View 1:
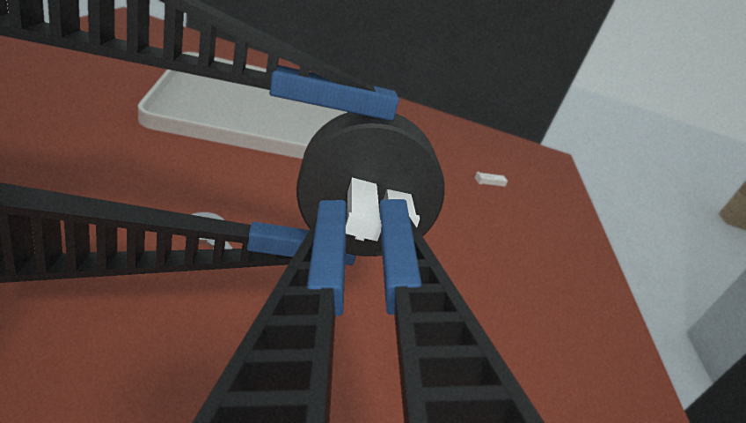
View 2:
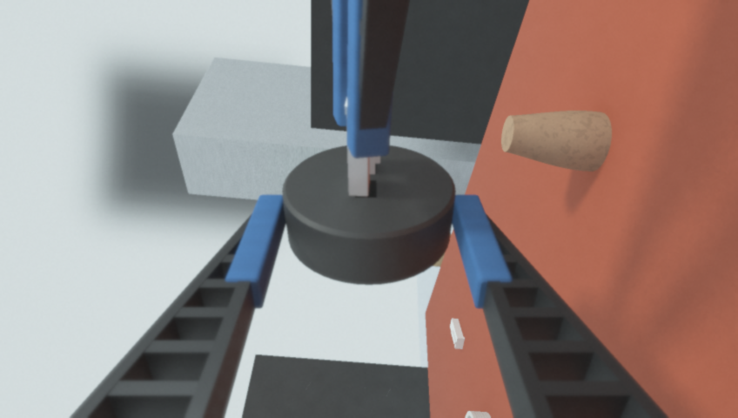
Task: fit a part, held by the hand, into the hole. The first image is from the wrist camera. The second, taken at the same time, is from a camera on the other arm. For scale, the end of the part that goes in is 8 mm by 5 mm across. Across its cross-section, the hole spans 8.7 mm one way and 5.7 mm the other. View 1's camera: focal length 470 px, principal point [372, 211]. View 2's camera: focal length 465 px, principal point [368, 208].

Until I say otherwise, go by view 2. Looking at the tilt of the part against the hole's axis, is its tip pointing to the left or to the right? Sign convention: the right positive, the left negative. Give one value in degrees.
0
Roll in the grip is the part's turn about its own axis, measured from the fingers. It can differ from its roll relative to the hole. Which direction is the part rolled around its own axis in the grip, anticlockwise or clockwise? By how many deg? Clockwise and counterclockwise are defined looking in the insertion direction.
Clockwise, 17 degrees
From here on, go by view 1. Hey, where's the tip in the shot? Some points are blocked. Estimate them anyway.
[362, 187]
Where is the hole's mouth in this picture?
[361, 192]
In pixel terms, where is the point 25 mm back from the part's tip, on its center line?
[363, 228]
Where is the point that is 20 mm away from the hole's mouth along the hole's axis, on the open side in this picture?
[362, 224]
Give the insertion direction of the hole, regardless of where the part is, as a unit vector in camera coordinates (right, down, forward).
[-0.04, -0.48, 0.87]
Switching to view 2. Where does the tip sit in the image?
[359, 188]
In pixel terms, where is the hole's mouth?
[366, 188]
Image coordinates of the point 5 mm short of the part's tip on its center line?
[359, 172]
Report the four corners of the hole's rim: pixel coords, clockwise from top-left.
[355, 180], [376, 180], [376, 197], [355, 197]
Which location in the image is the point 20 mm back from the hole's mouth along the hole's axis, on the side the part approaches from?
[365, 119]
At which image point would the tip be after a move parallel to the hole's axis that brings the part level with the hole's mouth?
[359, 188]
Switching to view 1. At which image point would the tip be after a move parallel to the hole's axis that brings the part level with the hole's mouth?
[362, 187]
